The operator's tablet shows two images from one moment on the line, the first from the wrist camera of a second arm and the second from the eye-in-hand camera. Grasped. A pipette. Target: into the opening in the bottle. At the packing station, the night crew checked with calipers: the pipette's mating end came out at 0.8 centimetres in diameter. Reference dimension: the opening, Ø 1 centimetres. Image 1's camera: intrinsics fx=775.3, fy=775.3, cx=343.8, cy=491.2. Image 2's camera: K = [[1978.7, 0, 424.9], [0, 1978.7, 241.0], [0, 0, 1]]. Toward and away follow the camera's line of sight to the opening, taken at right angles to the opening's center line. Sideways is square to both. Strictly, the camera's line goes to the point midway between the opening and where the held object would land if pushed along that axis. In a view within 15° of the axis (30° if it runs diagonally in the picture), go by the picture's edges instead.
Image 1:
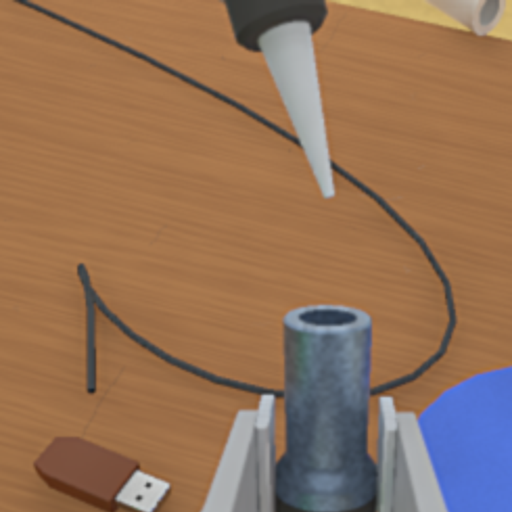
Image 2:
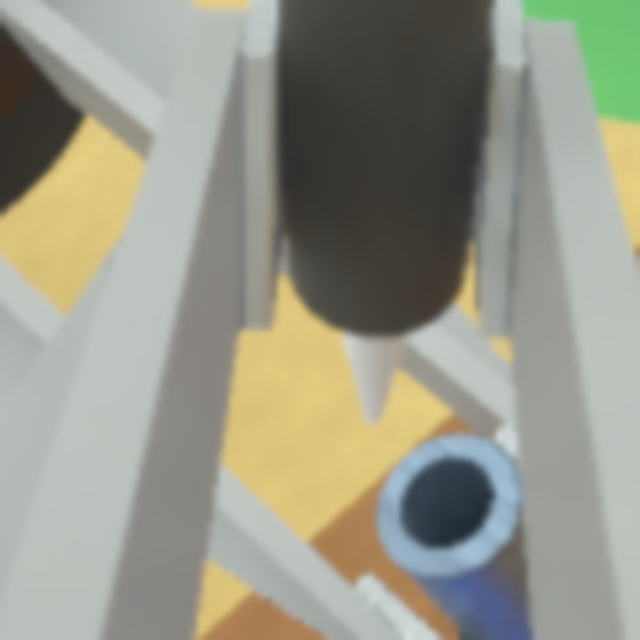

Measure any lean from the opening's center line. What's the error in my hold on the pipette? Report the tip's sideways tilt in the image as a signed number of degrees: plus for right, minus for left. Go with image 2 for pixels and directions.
-19°
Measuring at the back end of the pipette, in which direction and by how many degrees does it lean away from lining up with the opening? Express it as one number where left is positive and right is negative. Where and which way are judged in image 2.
-19°
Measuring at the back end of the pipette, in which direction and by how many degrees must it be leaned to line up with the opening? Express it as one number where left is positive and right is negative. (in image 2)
+19°
